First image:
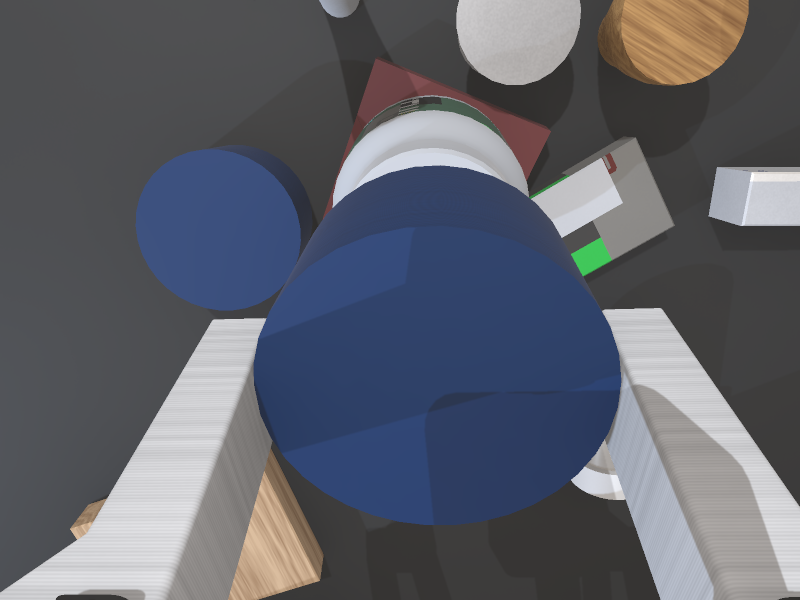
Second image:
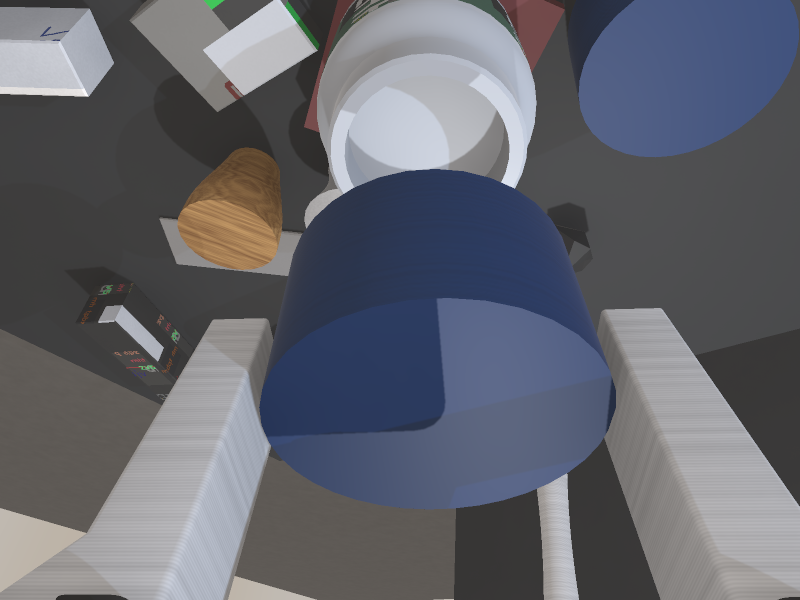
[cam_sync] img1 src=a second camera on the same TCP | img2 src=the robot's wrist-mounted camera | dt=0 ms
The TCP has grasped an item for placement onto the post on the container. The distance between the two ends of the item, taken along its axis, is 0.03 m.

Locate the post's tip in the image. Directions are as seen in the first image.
[431, 240]
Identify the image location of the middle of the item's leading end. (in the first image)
[434, 300]
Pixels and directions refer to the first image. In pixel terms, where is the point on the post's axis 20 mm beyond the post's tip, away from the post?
[432, 273]
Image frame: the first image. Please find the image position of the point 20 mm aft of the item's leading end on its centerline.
[433, 358]
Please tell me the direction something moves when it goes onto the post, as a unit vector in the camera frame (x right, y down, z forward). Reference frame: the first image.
[0.04, -0.46, 0.88]
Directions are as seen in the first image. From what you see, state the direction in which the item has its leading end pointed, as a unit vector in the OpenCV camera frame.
[0.06, -0.46, 0.88]
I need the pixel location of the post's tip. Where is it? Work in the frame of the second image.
[426, 158]
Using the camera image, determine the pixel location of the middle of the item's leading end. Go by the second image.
[428, 290]
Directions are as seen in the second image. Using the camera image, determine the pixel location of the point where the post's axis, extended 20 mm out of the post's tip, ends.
[427, 204]
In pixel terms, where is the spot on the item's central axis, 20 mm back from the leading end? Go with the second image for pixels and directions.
[433, 373]
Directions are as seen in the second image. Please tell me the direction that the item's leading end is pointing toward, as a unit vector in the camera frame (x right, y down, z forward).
[0.00, -0.68, 0.73]
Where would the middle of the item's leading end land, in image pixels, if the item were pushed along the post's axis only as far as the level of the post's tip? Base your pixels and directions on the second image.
[426, 175]
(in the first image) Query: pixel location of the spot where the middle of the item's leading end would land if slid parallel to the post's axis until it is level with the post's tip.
[431, 224]
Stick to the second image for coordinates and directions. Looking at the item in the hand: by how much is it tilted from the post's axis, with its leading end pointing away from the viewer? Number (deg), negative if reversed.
0
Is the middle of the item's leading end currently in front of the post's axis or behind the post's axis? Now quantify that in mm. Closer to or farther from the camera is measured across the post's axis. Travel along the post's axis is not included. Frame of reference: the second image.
4.7 mm behind
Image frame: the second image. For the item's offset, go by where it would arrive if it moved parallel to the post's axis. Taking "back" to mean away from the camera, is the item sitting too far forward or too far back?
too far back
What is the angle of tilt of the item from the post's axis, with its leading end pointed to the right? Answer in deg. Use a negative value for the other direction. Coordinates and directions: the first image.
1
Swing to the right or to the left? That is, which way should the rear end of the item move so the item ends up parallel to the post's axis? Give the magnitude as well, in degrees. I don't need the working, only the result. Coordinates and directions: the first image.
1° right
